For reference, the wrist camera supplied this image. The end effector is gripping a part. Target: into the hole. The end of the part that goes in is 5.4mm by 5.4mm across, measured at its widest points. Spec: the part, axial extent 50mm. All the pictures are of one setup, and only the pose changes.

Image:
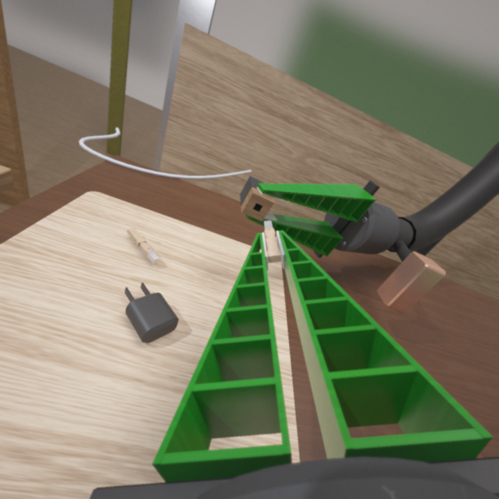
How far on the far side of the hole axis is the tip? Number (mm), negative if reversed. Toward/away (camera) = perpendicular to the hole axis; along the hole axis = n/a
7.5
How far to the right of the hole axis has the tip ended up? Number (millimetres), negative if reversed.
4.8
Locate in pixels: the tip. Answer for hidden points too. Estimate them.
(267, 224)
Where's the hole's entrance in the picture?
(257, 207)
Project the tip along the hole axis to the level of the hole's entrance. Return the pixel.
(265, 214)
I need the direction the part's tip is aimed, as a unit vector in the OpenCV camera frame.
[-0.02, -0.49, 0.87]

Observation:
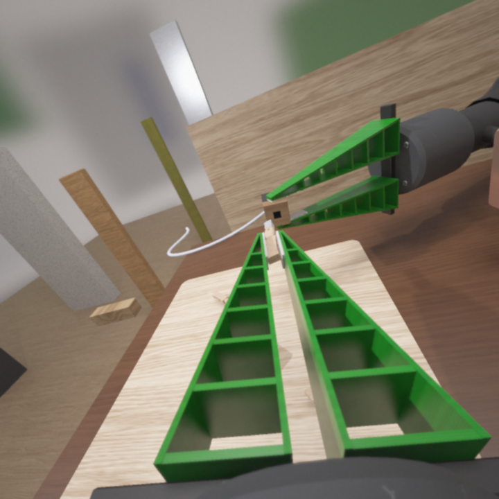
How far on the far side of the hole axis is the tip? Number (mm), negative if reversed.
0.4
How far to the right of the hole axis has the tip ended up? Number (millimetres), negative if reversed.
-7.9
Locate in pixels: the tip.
(269, 223)
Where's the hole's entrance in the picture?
(277, 214)
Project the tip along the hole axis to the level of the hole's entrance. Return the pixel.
(267, 217)
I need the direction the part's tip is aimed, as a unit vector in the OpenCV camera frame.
[0.00, -0.49, 0.87]

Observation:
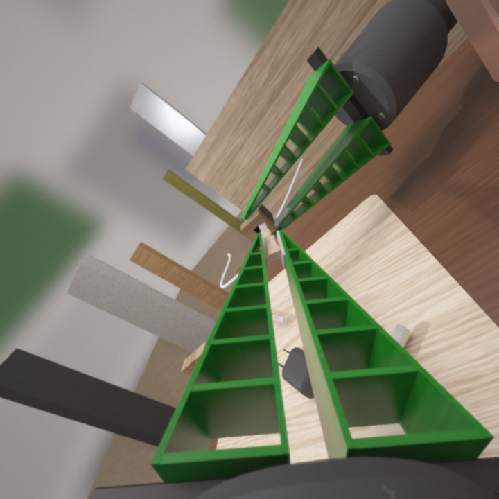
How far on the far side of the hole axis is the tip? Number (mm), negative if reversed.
-2.4
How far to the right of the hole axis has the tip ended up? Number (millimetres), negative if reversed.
3.8
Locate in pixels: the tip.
(263, 227)
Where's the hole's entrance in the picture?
(258, 230)
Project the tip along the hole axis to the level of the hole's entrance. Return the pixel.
(263, 226)
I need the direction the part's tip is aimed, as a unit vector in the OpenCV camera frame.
[-0.11, -0.40, 0.91]

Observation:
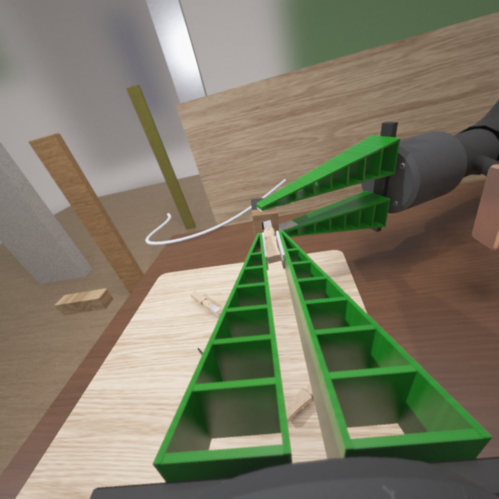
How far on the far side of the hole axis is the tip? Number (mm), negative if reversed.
-1.4
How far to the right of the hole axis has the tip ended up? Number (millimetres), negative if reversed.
1.5
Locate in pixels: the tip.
(267, 224)
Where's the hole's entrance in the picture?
(266, 225)
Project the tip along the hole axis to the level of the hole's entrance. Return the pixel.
(267, 223)
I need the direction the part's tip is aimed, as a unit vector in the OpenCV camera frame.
[-0.02, -0.49, 0.87]

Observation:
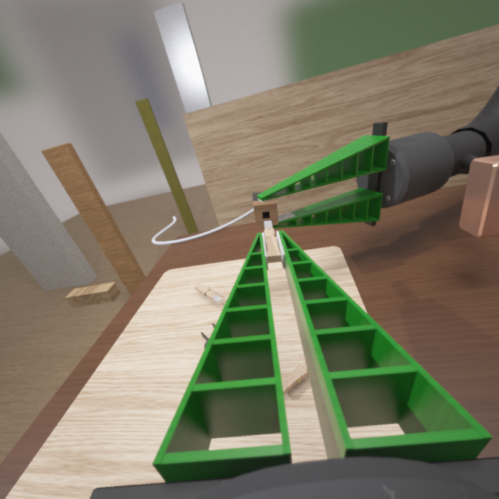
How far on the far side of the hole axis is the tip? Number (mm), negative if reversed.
-0.2
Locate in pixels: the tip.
(267, 224)
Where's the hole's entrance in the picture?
(266, 215)
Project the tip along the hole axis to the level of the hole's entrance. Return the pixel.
(266, 214)
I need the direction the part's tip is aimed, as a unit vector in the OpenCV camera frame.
[-0.02, -0.49, 0.87]

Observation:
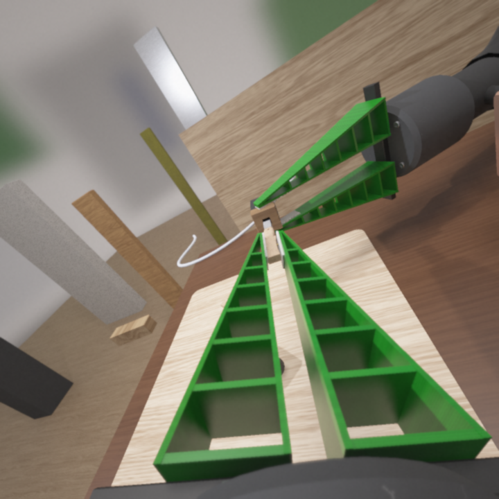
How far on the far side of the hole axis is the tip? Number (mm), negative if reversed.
0.3
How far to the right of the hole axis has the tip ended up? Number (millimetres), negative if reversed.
0.1
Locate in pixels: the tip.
(267, 224)
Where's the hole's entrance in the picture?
(267, 221)
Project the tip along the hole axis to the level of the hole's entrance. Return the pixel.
(267, 221)
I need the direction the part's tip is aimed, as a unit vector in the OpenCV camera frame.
[-0.03, -0.49, 0.87]

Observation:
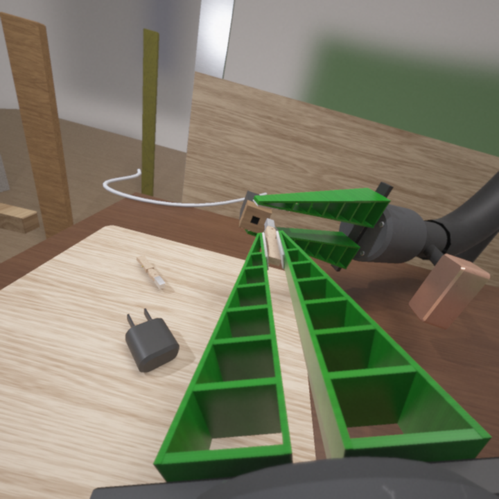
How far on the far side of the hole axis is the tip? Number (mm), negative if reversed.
2.9
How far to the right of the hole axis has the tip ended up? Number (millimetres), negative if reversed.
10.3
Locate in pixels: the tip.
(269, 222)
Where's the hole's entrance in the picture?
(255, 220)
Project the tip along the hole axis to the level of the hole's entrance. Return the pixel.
(269, 222)
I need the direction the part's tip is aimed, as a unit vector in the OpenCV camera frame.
[0.00, -0.54, 0.84]

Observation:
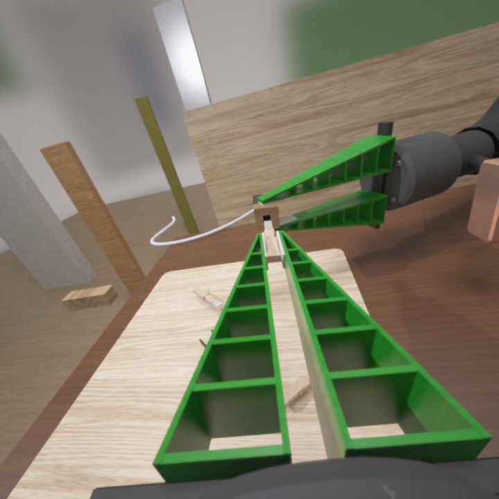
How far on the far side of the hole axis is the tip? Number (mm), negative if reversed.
0.0
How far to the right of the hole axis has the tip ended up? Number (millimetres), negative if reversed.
0.0
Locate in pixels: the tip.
(267, 224)
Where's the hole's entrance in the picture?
(266, 218)
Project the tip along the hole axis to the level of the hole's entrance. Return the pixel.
(266, 218)
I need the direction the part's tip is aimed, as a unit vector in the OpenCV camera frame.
[-0.02, -0.49, 0.87]
